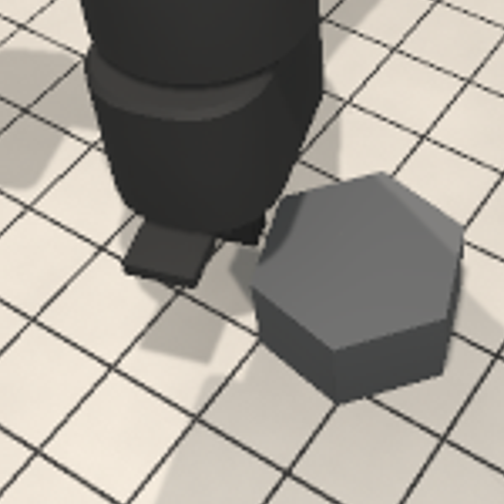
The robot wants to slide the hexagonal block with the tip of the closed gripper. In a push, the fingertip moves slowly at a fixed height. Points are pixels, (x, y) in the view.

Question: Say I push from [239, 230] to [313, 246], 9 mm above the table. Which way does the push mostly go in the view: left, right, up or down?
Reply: right

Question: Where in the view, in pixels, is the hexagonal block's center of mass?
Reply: [360, 285]

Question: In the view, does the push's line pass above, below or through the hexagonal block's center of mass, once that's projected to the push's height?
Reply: Above it

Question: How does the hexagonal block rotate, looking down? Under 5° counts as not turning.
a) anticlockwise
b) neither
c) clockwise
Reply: c
